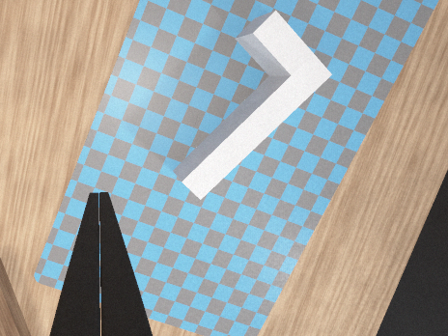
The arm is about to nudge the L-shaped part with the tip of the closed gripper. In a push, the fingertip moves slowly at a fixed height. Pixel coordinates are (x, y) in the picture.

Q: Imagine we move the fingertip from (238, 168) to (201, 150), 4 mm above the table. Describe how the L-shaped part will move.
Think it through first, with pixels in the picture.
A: In the picture, it goes mostly left.
The center of mass is at (252, 107). Projected to the push's height, it's at (245, 106).
The push's line passes below the center of mass.
Pushing left, below the center of mass, turns it clockwise.
Answer: It slides, and turns clockwise by about 15° (seen from above).
